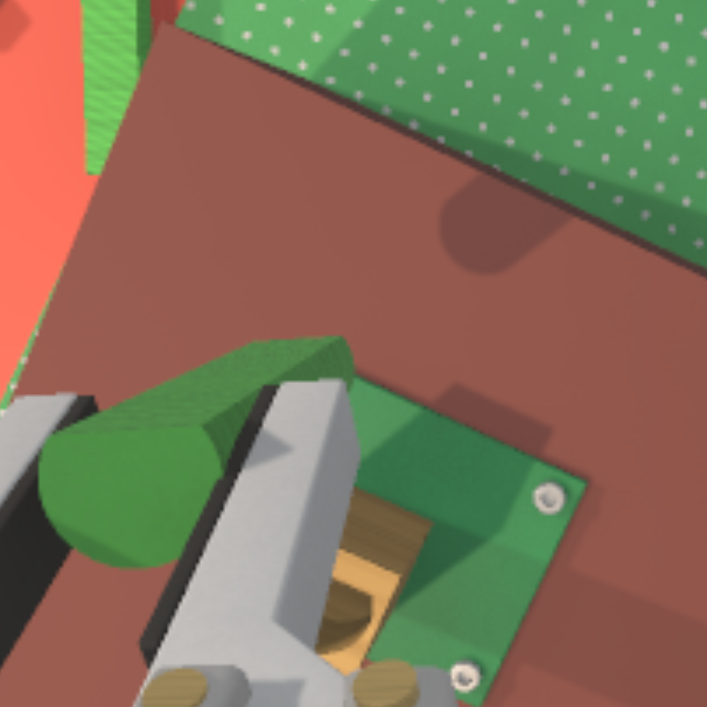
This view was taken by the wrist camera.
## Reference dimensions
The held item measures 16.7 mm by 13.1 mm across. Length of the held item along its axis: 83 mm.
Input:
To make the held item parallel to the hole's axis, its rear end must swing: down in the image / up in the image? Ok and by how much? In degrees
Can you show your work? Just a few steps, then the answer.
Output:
Leading end at x=300, y=368
50 mm back along its center line: x=220, y=422
If it were straight, that would be at x=193, y=422
The difference has a component of 0.1 px up in the image
At about 8.4 px/mm, that's 0.1 / 8.4 = 0.0 mm
Its rear end leans asin(0.0 / 50) = 0° that way
Final answer: 0 deg

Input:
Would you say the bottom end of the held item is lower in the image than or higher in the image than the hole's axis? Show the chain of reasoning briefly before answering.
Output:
Leading end at x=300, y=368, hole at x=321, y=604
Gap along the axis ≈ 3.2 mm
Pushed straight in, it lands at x=305, y=366
Its miss has a component of 238.0 px up in the image
Scale that way ≈ 6.07 px/mm
Offset = 238.0 / 6.07 = 39.2 mm
Final answer: Higher

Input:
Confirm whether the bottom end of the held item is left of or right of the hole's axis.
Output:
Left

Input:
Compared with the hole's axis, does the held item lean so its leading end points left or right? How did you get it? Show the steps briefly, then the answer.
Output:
Leading end at x=300, y=368
50 mm back along its center line: x=220, y=422
If it were straight, that would be at x=193, y=422
The difference has a component of 26.4 px right
At about 8.5 px/mm, that's 26.4 / 8.5 = 3.1 mm
Its rear end leans asin(3.1 / 50) = 4° that way, so its leading end points left
Final answer: Left

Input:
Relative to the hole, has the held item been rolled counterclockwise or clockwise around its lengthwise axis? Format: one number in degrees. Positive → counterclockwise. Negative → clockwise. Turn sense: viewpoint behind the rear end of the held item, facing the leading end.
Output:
29

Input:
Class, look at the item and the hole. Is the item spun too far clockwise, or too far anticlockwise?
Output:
anticlockwise
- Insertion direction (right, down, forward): [0.00, -0.15, 0.99]
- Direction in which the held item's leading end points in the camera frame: [-0.06, -0.15, 0.99]
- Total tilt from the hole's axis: 4 deg
